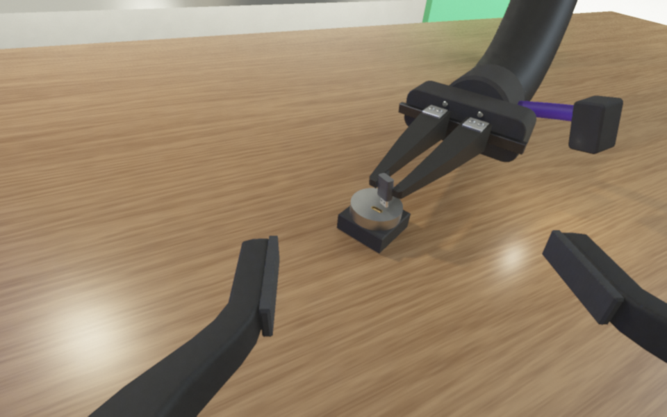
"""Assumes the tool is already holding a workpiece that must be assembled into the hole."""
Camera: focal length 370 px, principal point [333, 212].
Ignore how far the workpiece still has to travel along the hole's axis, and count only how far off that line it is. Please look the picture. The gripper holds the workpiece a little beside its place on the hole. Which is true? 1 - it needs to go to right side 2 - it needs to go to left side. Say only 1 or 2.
2
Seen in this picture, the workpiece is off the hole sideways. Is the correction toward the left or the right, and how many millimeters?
Toward the left, 4.7 mm
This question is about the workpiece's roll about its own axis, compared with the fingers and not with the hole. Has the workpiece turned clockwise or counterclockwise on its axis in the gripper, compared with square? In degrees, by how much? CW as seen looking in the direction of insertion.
Hard to tell from this view: probably between 53° clockwise and 18° clockwise. A closer look or another angle would help.
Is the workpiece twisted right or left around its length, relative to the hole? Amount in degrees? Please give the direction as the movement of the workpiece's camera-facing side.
Unclear from this view: somewhere between 33° left and 2° right. A closer look or another angle would help.
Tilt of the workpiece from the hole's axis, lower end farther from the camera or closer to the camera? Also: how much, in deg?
4° closer
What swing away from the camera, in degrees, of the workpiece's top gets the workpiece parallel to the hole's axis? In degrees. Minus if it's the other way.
-4
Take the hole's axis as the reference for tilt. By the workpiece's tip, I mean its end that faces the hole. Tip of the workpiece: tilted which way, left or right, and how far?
6° to the right
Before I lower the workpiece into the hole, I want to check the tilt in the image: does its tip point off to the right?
Yes
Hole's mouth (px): [376, 209]
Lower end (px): [384, 204]
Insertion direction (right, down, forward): [-0.07, 0.76, 0.65]
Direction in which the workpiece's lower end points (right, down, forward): [0.01, 0.82, 0.57]
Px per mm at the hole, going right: 1.3
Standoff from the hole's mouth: 5.4 mm
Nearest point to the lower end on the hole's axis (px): [377, 204]
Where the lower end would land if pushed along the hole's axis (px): [382, 210]
